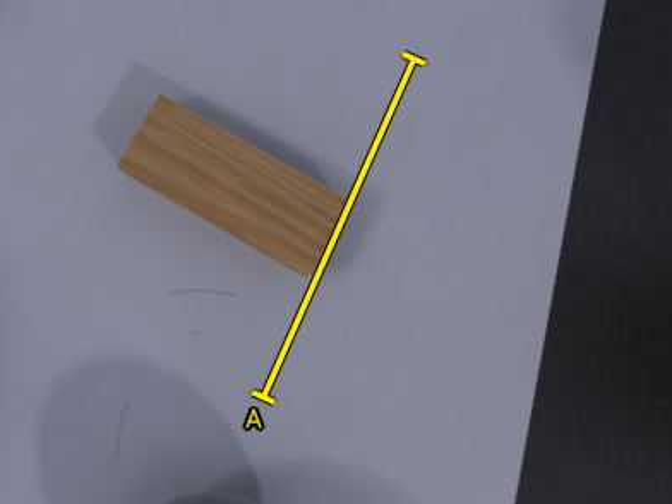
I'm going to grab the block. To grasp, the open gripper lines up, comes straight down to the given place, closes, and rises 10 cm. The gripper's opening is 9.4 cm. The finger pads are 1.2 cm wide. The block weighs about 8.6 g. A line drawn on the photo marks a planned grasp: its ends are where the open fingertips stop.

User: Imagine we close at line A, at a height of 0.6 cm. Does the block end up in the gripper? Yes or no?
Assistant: Yes
